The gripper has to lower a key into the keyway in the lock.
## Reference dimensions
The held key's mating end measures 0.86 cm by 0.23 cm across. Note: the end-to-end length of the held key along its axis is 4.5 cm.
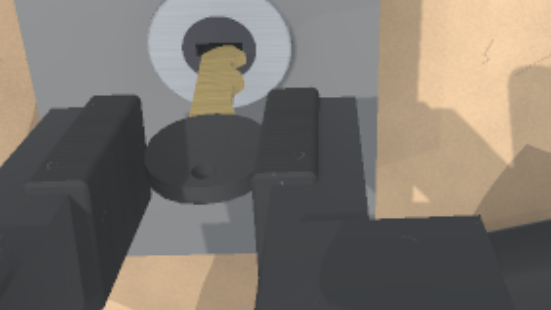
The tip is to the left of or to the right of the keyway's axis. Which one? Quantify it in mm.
1 mm right
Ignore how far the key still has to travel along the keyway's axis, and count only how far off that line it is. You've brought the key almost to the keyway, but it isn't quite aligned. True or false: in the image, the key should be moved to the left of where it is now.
True
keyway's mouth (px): (219, 49)
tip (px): (226, 51)
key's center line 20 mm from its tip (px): (217, 106)
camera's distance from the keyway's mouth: 16.9 cm
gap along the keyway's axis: 1 mm
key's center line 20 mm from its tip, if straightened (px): (216, 105)
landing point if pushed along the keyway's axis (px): (226, 48)
